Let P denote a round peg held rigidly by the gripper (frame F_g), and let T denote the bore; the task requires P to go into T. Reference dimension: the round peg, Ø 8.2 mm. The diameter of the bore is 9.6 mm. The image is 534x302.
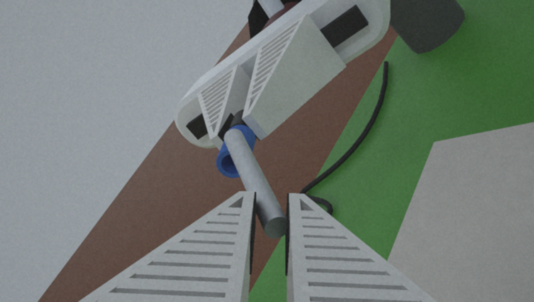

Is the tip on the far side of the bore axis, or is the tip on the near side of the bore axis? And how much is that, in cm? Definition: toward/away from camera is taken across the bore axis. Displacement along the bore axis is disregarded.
1.33 cm to the near side
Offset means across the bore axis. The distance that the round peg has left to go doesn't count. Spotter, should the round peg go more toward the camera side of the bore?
No
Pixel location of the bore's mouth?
(232, 164)
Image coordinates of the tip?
(233, 137)
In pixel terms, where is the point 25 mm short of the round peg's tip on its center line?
(247, 165)
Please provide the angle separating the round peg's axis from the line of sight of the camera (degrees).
28
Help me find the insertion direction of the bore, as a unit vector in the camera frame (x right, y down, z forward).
[0.10, -0.44, 0.89]
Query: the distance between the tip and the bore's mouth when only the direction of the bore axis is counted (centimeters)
0.16
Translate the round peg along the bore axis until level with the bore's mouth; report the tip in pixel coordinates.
(234, 136)
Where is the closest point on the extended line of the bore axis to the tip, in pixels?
(231, 166)
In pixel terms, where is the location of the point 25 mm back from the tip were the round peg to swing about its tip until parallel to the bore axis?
(223, 165)
